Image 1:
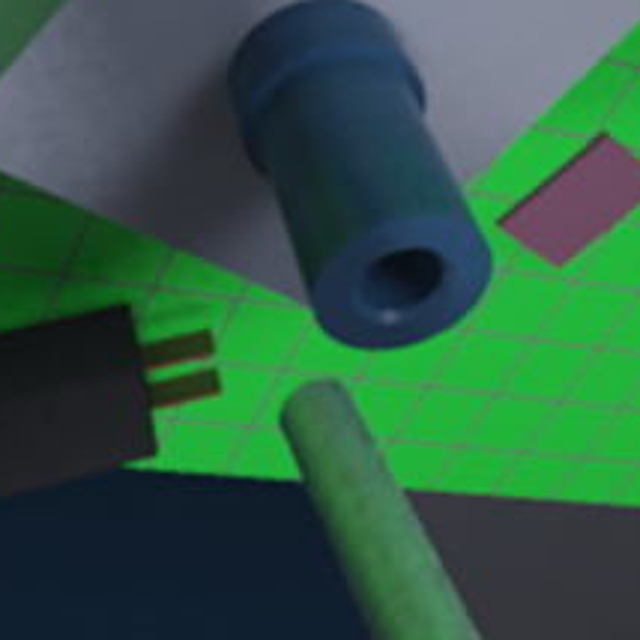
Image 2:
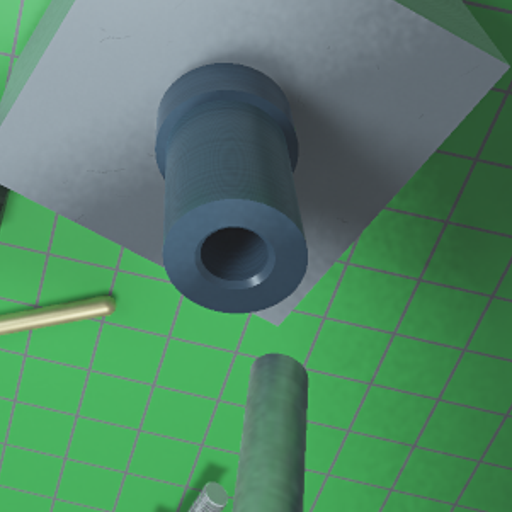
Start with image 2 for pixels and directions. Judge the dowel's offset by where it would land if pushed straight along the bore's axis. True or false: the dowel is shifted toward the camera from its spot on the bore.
False
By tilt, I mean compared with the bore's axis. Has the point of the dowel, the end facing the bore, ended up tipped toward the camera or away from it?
Away from it
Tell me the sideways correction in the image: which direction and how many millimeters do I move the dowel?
Left, 4.7 mm
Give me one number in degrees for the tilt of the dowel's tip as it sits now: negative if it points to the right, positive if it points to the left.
-8°
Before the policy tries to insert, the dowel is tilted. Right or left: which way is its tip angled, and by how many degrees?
Right, 8 degrees
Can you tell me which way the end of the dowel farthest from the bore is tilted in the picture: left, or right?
Left
